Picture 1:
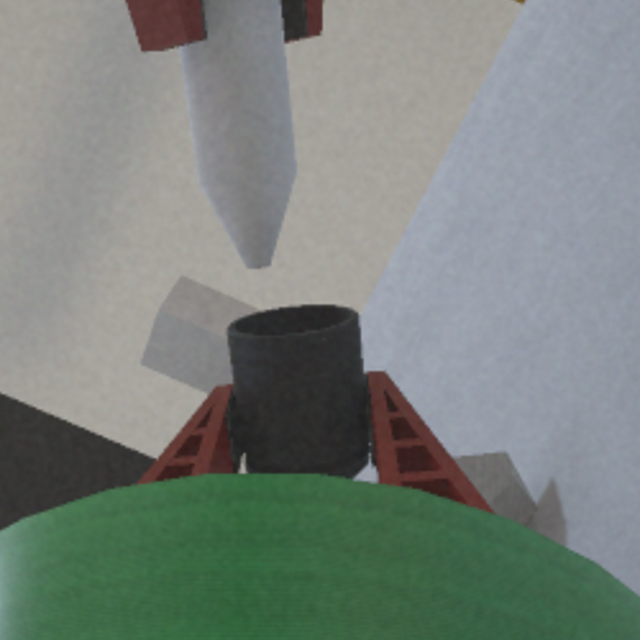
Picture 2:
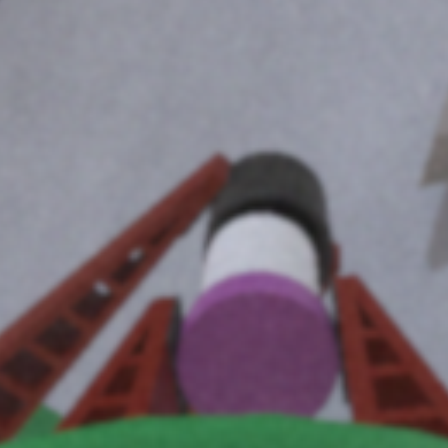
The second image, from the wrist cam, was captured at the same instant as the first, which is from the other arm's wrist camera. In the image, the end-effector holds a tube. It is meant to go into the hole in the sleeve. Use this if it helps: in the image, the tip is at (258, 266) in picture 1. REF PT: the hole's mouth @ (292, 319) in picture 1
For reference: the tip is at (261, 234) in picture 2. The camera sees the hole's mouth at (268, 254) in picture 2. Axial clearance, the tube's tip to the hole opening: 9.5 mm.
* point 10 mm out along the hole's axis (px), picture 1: (286, 265)
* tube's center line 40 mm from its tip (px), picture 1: (230, 29)
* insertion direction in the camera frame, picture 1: [0.12, 0.93, 0.34]
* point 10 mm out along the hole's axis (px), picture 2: (268, 274)
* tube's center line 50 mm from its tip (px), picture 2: (258, 358)
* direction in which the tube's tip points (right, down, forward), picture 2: [0.04, -0.41, 0.91]
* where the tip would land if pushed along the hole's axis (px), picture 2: (261, 217)
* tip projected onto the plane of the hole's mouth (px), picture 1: (264, 316)

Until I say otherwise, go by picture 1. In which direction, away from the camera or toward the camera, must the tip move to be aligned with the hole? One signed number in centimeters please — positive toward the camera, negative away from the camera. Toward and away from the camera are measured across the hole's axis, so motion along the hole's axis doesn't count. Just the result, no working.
0.54

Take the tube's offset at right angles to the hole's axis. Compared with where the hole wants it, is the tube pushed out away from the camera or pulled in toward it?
Pushed out

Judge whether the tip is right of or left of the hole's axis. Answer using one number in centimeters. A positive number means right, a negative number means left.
-0.51

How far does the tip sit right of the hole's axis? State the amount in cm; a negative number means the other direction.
-0.51

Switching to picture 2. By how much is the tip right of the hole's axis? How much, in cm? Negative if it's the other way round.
-0.13

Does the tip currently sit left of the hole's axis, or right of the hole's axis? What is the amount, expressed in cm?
left, 0.13 cm
